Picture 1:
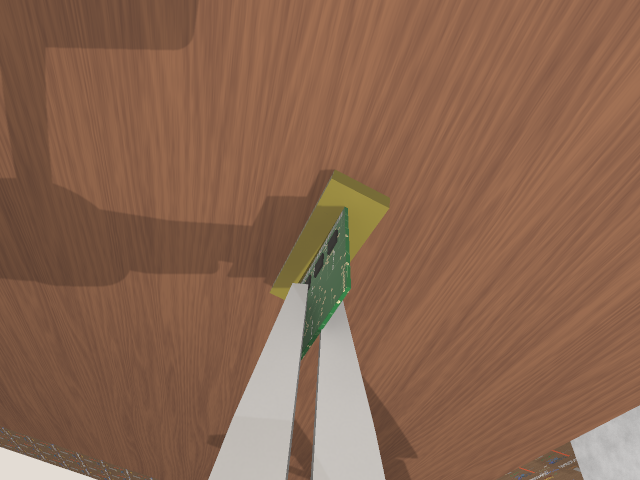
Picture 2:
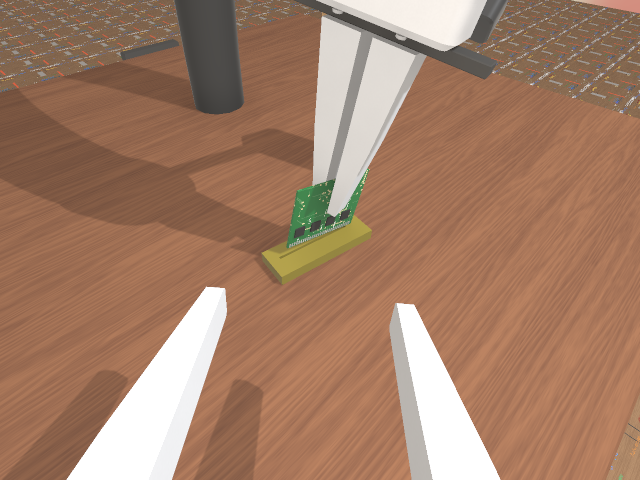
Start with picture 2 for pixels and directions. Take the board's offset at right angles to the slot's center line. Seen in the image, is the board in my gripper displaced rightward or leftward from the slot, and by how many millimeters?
Rightward, 4.5 mm
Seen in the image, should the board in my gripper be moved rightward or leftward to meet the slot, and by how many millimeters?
Leftward, 4.5 mm
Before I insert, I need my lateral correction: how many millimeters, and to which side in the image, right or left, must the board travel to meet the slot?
4.5 mm, left
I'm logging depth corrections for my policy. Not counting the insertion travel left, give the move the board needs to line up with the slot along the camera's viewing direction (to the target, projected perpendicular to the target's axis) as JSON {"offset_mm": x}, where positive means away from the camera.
{"offset_mm": -3.3}
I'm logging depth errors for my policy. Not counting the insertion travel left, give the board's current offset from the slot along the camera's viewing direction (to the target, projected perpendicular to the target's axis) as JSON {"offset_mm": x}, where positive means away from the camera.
{"offset_mm": 3.3}
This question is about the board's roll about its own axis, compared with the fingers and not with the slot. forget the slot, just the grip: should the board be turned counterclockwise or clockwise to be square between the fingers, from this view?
counterclockwise
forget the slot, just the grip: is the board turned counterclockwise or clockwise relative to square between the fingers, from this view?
clockwise
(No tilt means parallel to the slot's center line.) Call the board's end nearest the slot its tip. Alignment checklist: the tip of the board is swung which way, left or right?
left
